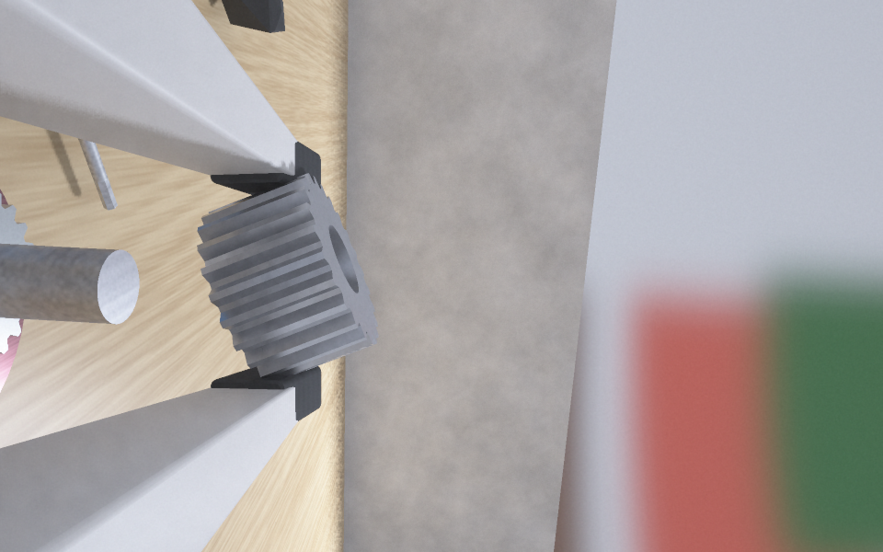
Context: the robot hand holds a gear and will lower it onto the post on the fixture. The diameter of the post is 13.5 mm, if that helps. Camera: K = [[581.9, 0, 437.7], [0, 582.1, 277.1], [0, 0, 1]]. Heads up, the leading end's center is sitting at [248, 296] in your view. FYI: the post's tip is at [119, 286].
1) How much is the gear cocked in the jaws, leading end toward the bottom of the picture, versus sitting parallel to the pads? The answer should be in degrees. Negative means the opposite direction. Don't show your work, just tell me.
21
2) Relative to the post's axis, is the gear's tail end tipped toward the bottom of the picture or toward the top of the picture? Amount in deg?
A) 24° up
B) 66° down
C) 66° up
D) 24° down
A
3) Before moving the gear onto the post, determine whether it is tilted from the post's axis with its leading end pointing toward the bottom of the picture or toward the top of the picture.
down
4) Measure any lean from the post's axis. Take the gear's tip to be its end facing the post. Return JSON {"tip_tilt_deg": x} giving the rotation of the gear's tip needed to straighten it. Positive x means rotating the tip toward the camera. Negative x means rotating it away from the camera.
{"tip_tilt_deg": 2}
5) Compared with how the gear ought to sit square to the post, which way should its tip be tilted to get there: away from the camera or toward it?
Toward it
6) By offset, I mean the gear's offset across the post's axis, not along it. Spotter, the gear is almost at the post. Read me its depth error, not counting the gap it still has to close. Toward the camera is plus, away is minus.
-9 mm
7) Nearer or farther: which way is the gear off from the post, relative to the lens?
Farther
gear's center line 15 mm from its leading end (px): [318, 269]
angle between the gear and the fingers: 96°
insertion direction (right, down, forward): [-1.00, -0.05, 0.01]
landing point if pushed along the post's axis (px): [145, 290]
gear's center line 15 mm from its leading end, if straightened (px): [323, 300]
